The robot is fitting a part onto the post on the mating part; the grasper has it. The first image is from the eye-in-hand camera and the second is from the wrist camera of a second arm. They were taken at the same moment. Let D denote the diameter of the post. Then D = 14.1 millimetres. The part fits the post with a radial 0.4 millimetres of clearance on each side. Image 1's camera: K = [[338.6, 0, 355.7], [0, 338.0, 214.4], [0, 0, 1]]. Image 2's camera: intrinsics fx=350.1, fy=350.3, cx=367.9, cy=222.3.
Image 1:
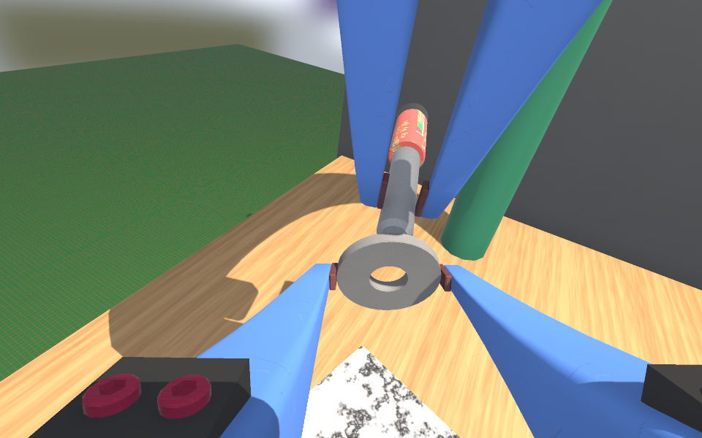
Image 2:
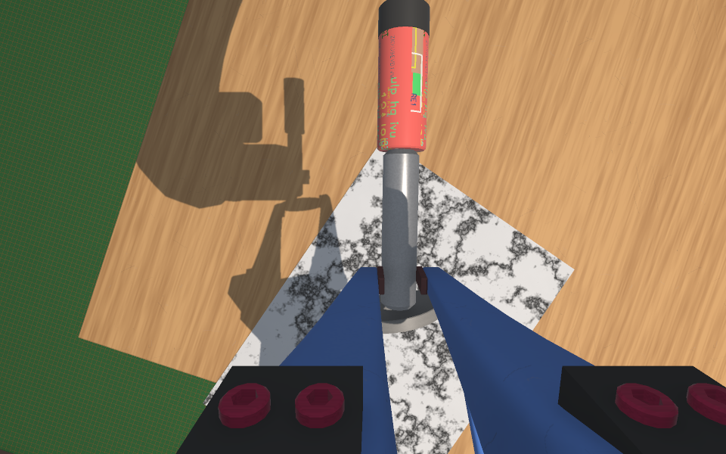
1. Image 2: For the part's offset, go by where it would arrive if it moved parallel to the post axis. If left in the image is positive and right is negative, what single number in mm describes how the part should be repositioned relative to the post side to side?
-0.7 mm
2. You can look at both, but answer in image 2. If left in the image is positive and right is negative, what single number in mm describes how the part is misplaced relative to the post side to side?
+0.7 mm
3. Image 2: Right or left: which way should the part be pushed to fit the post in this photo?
It should be pushed to the right.
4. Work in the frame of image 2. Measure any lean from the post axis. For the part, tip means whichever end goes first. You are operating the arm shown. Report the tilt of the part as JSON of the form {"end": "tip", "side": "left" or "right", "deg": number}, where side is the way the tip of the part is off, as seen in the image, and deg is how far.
{"end": "tip", "side": "left", "deg": 10}
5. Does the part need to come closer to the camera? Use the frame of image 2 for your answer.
Yes.
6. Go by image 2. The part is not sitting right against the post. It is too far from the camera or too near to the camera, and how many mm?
Too far from the camera, by 14.8 mm.
